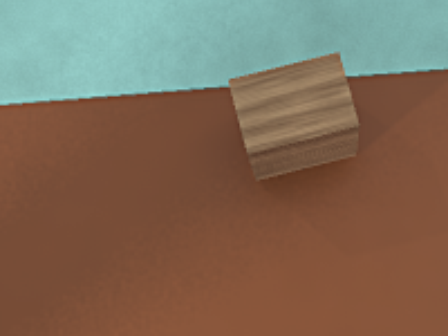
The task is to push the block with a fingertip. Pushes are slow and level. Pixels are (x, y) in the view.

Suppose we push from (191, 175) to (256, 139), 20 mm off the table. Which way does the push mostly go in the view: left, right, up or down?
right

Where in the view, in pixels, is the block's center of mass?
(295, 119)

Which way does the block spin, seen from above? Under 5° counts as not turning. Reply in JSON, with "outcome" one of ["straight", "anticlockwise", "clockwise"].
{"outcome": "straight"}
